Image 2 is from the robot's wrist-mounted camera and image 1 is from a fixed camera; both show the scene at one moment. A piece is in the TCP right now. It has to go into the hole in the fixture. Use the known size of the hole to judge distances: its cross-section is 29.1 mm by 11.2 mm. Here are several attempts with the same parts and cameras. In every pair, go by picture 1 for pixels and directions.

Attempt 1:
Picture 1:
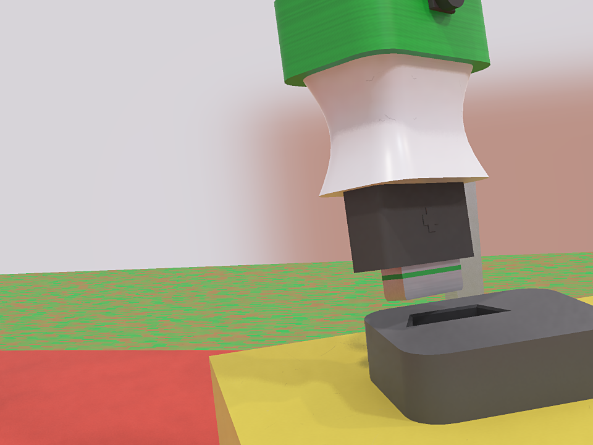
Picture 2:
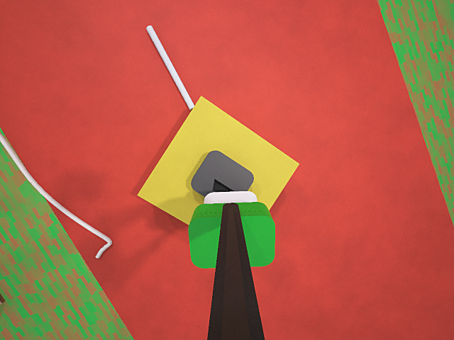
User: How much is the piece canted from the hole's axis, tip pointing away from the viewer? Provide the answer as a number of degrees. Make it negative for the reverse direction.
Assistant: -10.8
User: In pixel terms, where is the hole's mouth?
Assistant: x=451, y=313

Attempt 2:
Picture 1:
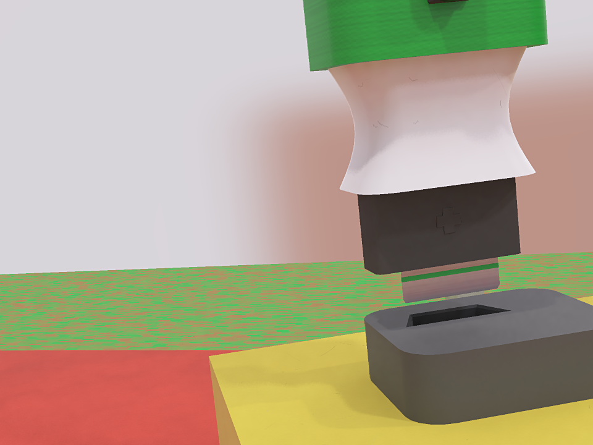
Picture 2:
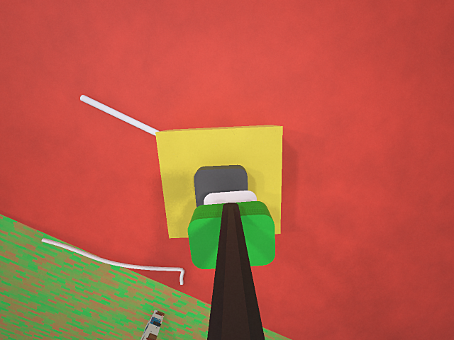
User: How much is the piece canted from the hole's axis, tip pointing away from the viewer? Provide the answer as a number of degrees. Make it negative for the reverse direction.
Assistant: 0.0
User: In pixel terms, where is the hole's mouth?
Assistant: x=451, y=313

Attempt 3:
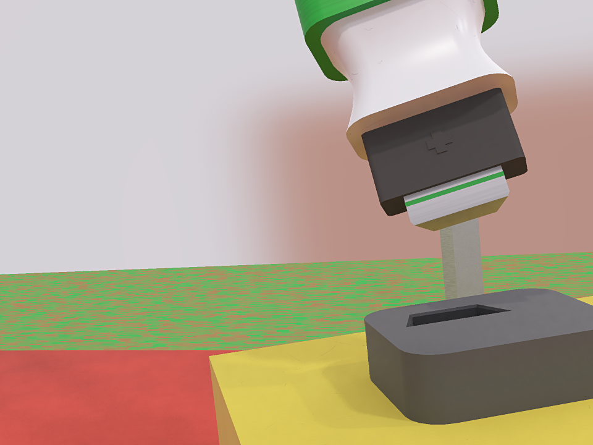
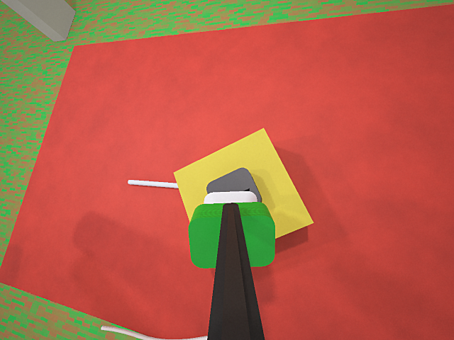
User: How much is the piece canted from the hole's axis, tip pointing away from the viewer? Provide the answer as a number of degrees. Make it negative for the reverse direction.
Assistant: -28.2
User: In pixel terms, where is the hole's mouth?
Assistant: x=451, y=313

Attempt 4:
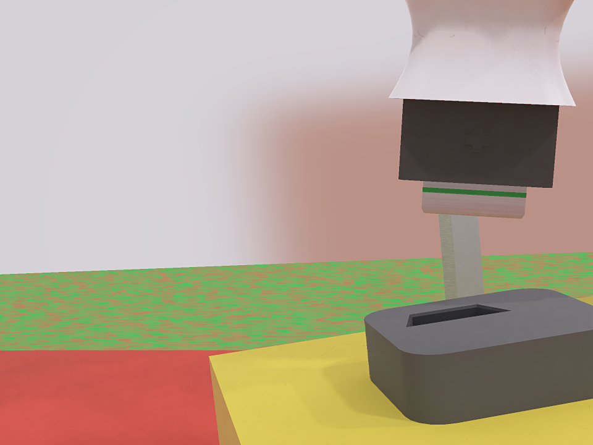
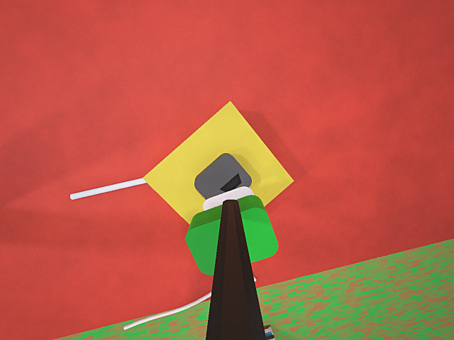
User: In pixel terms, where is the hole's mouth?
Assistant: x=451, y=313

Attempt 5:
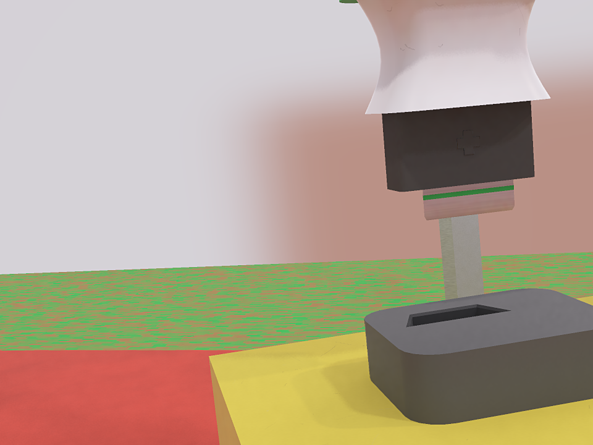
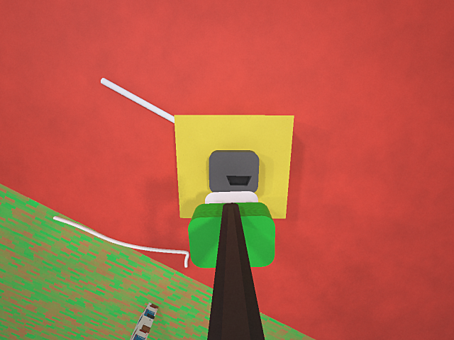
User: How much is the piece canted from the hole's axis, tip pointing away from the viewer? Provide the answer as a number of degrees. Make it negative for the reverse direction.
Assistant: -0.4
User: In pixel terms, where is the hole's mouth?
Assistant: x=451, y=313

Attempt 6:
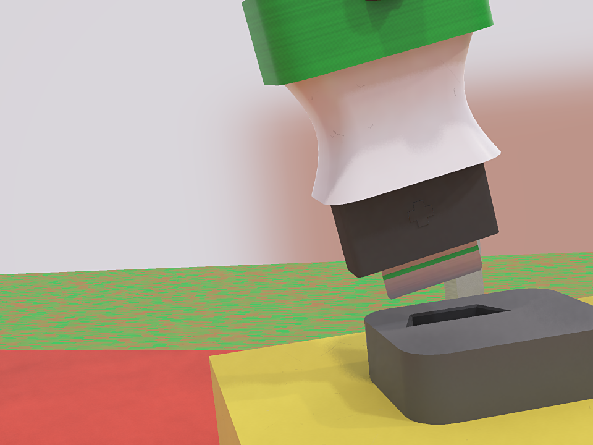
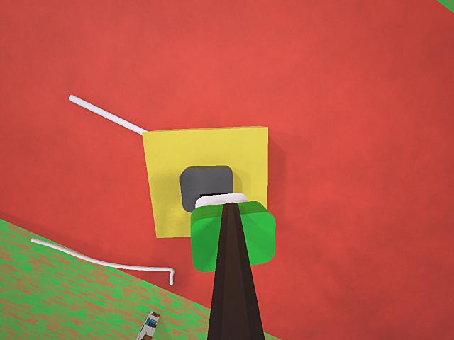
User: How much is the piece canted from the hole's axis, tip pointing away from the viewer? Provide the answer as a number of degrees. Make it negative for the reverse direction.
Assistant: 5.7
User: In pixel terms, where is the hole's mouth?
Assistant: x=451, y=313
